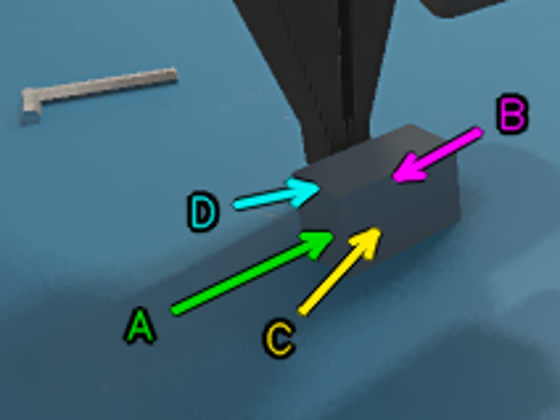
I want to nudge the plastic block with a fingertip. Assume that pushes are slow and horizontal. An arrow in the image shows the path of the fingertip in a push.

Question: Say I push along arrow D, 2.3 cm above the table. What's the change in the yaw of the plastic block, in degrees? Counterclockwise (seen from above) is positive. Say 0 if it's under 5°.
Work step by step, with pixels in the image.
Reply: The push goes from (237, 204) to (313, 188).
In the image, it goes mostly right.
The center of mass is at (381, 197). Projected to the push's height, it's at (378, 174).
The push's line passes through the center of mass.
Pushing right, through the center of mass, slides it with almost no turn.
Answer: 0
